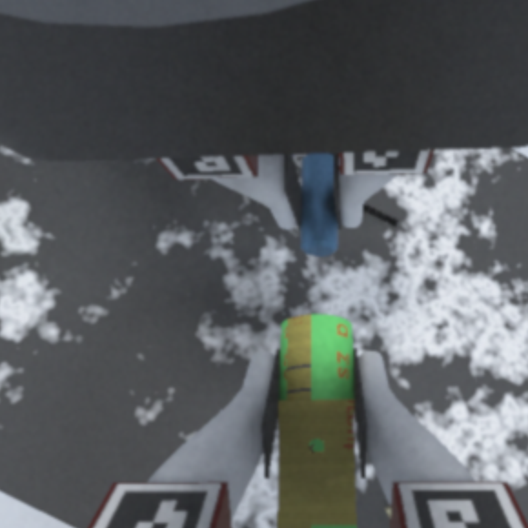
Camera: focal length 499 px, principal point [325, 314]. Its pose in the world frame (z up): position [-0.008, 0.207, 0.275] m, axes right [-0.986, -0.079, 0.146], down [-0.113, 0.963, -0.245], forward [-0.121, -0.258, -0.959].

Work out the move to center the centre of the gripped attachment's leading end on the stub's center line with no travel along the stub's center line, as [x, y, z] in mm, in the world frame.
[-2.3, -0.2, -11.7]

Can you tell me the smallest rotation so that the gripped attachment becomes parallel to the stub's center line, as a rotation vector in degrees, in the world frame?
[-7, -1, 1]

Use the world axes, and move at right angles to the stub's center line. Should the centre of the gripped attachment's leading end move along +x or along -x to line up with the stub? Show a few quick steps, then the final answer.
Move right ≈ 0.8 mm, along [-0.99, -0.08, 0.13]
Move to the far side ≈ 11.9 mm, along [-0.13, -0.02, -0.99]
x: 0.8 × -0.99 + 11.9 × -0.13 = -2.3 mm
So: -x

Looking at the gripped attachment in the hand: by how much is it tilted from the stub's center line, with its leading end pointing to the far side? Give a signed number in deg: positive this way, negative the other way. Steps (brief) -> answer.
If it were straight, the gripped attachment would be seen about 77° from end-on
It's seen about 71° from end-on
Its rear end leans 77 - 71 = 6° to the near side, so its leading end points to the far side
So: 6

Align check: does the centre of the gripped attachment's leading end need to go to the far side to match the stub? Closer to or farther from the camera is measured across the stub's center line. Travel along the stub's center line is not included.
Yes

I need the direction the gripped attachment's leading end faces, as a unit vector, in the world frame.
[0.07, -0.99, -0.11]
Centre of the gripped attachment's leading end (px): [316, 326]
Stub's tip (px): [319, 251]
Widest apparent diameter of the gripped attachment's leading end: 71 px
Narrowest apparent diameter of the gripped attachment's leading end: 24 px
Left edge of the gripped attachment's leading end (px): [281, 326]
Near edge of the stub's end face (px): [319, 246]
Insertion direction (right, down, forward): [0.00, -0.97, 0.24]
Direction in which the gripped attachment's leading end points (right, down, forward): [-0.01, -0.94, 0.35]
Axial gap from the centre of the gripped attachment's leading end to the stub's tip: 26.4 mm
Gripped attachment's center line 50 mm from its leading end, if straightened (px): [316, 520]
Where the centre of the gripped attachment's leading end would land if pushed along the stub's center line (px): [316, 236]
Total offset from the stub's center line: 11.9 mm
